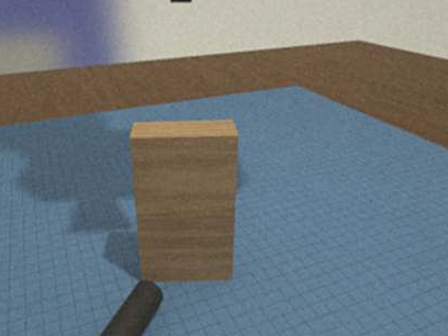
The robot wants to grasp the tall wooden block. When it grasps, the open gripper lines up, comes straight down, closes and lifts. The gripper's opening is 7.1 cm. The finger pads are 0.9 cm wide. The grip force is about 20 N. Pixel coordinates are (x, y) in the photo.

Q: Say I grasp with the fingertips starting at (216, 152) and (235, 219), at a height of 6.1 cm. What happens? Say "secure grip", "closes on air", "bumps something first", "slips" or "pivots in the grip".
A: secure grip
